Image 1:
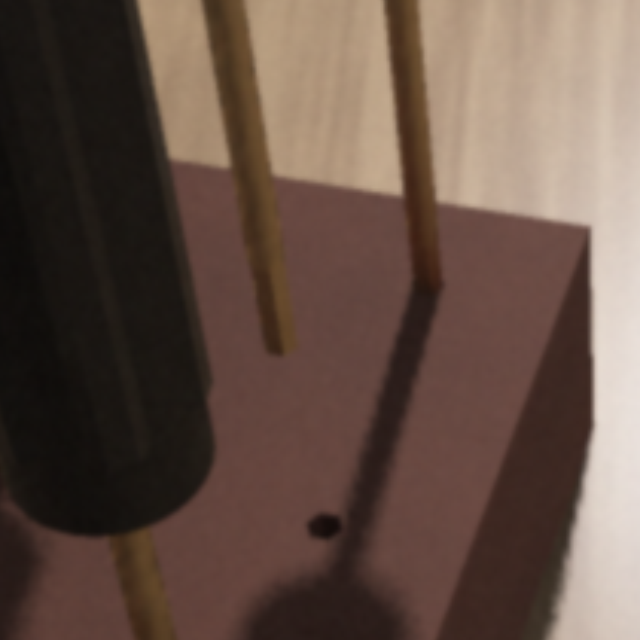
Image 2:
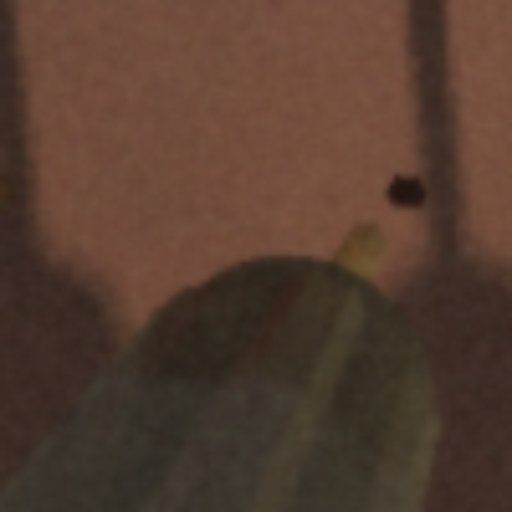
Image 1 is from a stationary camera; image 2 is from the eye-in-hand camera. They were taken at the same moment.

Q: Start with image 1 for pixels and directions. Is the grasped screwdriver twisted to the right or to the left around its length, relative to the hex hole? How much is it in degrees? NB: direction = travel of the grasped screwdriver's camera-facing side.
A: Can't tell exactly from this view: probably between 11° left and 17° right. A closer look or another angle would help.
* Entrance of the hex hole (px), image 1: (324, 526)
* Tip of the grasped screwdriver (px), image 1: (280, 345)
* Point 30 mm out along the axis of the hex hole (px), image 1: (286, 282)
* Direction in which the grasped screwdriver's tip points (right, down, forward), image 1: [0.03, 0.63, 0.78]
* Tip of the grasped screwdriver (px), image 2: (366, 240)
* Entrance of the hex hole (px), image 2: (406, 194)
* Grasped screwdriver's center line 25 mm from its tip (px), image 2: (332, 310)
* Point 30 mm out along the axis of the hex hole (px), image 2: (377, 258)
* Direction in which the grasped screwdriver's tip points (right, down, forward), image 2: [0.02, -0.31, 0.95]
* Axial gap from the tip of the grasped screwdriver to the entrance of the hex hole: 22.6 mm
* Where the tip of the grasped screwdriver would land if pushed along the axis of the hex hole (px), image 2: (389, 194)
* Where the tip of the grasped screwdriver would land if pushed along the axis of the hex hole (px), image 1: (310, 524)
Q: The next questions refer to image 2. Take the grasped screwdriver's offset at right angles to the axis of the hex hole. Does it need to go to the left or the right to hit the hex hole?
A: right
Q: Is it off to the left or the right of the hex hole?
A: left
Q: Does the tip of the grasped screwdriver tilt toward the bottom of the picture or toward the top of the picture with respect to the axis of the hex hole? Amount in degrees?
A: 0°
